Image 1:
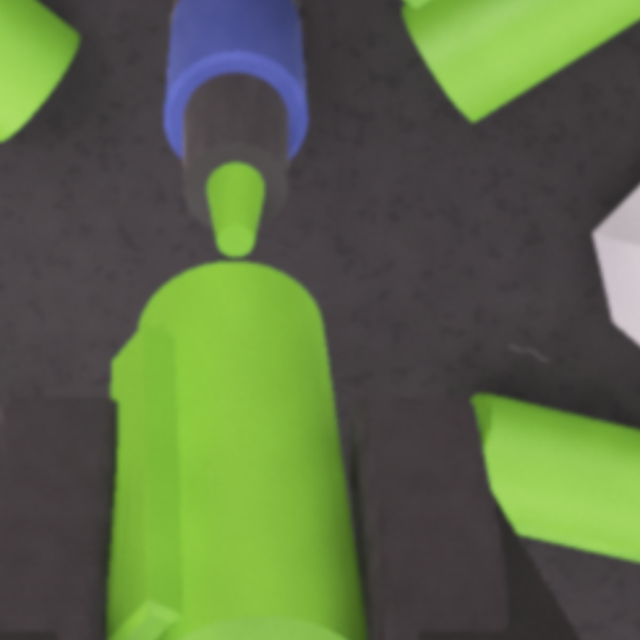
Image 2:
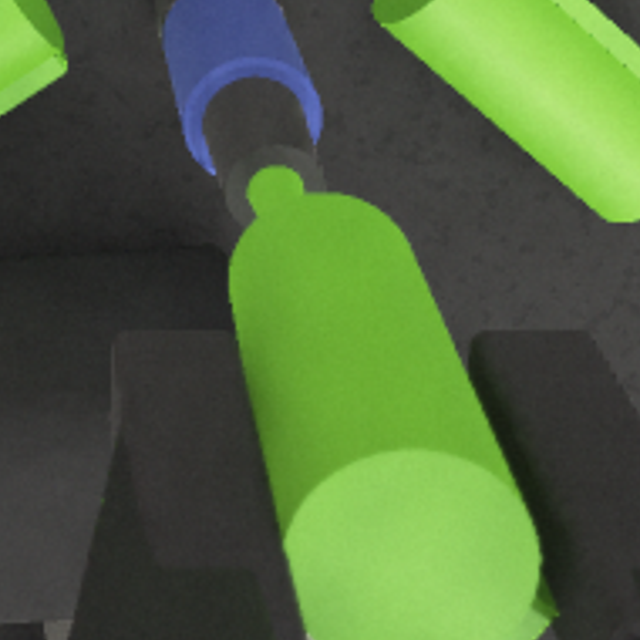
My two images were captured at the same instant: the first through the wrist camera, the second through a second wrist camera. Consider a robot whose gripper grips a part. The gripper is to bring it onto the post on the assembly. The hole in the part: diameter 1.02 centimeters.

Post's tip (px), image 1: (235, 240)
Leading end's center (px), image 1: (230, 335)
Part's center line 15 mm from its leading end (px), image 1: (240, 467)
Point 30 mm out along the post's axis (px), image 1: (235, 465)
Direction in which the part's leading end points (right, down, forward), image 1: [-0.05, -0.57, 0.82]
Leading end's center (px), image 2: (321, 278)
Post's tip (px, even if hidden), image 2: (292, 243)
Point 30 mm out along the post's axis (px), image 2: (369, 475)
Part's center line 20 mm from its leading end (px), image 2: (364, 417)
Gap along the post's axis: 10 mm
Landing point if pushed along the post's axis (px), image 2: (299, 214)
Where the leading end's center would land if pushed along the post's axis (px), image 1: (230, 269)
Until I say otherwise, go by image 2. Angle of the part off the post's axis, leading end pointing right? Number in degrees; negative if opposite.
1.0
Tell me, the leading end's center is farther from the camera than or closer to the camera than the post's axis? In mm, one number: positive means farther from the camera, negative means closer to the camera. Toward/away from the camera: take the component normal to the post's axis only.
-2
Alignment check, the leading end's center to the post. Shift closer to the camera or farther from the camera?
Farther
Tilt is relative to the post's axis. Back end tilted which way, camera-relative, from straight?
Toward the camera.
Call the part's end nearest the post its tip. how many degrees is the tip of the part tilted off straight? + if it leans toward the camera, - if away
-5.6°
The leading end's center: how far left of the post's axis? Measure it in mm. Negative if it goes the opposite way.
-1
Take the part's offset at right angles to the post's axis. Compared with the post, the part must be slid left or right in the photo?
Left
